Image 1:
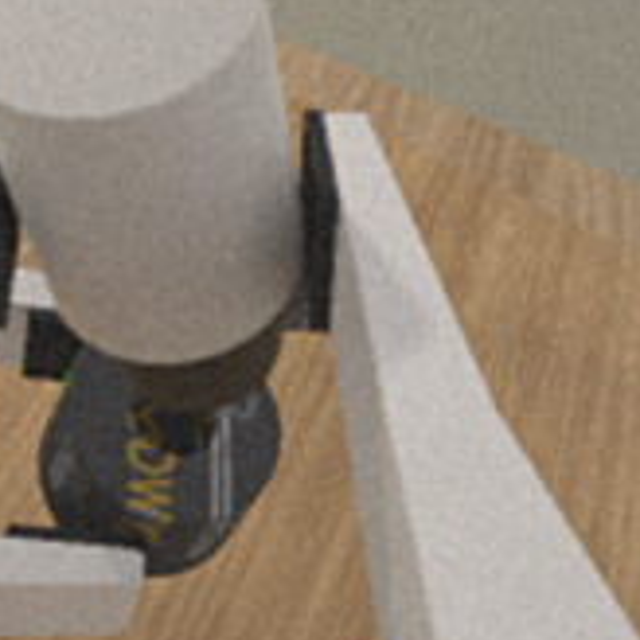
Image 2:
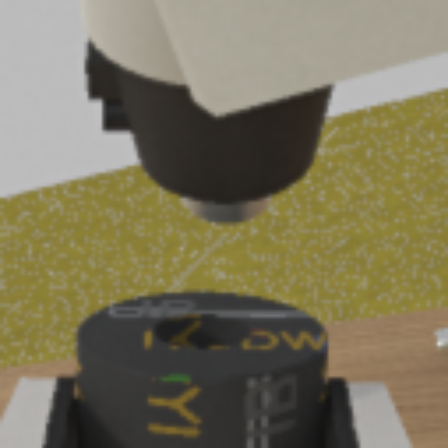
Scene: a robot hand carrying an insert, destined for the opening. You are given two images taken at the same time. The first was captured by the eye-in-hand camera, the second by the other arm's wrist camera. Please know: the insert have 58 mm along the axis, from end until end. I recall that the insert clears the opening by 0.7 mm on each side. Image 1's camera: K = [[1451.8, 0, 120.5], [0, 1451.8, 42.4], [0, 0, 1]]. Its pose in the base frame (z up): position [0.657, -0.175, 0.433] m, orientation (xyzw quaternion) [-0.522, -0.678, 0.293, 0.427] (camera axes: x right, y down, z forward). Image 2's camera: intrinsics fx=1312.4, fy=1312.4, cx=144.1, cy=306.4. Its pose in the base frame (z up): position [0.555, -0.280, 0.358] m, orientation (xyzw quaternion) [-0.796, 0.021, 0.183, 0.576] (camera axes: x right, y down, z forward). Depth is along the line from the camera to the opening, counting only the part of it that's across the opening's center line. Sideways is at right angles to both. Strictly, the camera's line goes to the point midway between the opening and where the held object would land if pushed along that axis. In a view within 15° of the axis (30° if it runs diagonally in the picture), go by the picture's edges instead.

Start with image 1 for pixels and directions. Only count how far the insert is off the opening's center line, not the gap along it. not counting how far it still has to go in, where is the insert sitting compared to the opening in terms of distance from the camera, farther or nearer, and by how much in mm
nearer, 2 mm

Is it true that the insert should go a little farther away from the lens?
Yes

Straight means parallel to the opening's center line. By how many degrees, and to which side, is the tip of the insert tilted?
23° to the right

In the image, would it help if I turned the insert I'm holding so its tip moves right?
No
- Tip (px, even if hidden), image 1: [208, 370]
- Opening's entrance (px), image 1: [174, 414]
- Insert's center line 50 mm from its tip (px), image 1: [124, 66]
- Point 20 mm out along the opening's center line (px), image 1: [222, 330]
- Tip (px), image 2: [227, 196]
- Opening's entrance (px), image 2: [202, 330]
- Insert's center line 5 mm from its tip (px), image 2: [226, 158]
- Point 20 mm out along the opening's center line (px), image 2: [204, 150]
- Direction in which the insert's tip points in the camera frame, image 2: [0.05, 0.72, 0.70]
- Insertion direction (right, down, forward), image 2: [0.01, 0.94, 0.33]
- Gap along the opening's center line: 15 mm
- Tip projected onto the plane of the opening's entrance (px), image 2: [225, 331]
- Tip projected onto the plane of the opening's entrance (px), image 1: [172, 432]
